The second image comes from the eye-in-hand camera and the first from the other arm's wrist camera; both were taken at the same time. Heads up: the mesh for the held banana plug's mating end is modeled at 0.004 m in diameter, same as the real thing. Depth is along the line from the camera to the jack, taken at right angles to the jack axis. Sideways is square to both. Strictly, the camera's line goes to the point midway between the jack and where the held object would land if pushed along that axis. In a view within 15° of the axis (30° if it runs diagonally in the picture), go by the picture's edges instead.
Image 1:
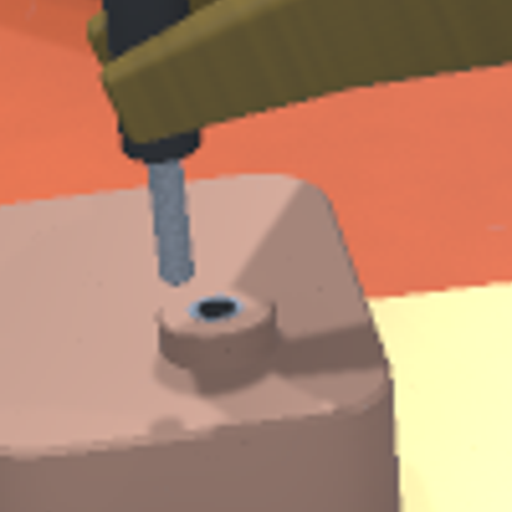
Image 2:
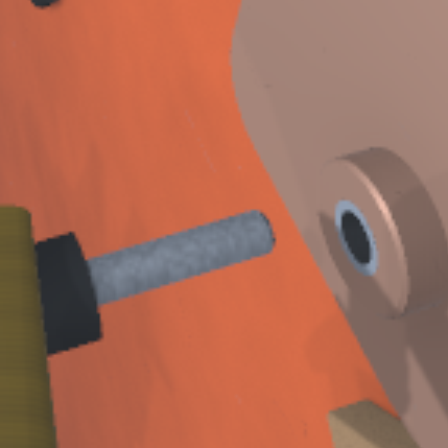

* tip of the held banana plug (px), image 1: [177, 279]
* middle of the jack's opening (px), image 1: [215, 308]
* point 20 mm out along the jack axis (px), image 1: [201, 152]
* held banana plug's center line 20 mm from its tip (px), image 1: [160, 127]
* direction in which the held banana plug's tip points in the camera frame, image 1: [0.15, 0.85, 0.50]
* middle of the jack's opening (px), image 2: [356, 237]
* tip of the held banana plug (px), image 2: [268, 229]
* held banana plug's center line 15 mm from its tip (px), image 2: [117, 275]
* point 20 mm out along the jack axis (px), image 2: [150, 296]
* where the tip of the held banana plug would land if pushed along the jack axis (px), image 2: [324, 213]
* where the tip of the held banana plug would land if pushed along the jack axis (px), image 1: [182, 325]

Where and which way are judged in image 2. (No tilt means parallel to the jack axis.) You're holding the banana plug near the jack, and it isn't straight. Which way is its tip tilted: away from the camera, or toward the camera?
toward

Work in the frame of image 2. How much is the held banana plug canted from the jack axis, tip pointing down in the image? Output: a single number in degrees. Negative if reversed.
-1

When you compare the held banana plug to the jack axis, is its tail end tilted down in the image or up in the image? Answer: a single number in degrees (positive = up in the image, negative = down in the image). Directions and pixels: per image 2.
-1

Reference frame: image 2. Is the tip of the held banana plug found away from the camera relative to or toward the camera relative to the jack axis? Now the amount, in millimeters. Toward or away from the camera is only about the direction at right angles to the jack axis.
away, 5 mm

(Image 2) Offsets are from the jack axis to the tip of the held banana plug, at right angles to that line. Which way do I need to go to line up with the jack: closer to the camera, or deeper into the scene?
Closer to the camera.

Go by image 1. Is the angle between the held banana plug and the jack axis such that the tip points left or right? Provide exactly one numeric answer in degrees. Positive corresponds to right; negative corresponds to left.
1

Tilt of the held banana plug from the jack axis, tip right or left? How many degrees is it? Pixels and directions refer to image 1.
right, 1 degree
